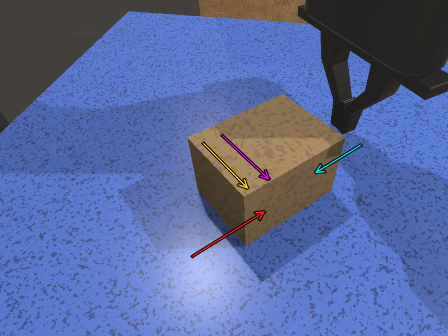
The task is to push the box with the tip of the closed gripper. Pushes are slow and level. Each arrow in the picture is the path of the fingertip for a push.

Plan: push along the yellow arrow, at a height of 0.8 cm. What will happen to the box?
It slides, and turns counterclockwise by about 45° (seen from above).
